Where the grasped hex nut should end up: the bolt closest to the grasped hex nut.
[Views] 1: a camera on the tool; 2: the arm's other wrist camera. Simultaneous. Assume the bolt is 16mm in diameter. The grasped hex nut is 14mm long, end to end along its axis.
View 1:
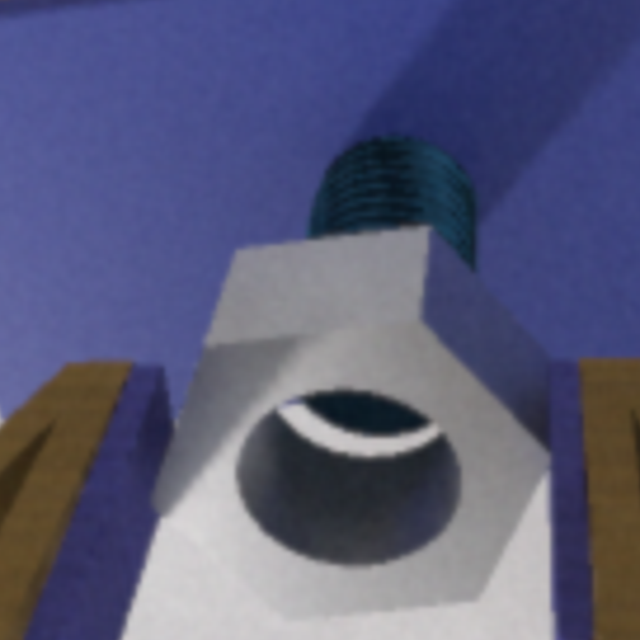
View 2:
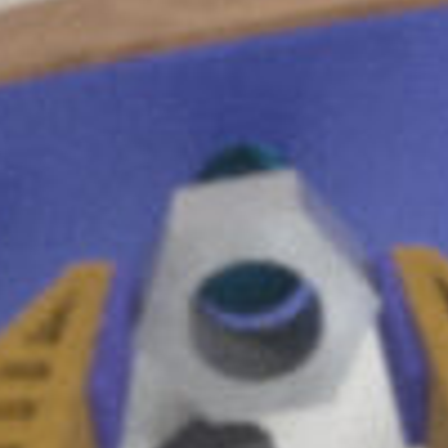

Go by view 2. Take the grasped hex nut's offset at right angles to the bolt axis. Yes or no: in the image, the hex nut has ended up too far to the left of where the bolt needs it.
No
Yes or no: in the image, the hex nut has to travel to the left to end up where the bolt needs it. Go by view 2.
Yes
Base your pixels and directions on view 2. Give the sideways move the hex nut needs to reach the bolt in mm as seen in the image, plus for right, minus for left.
-1 mm
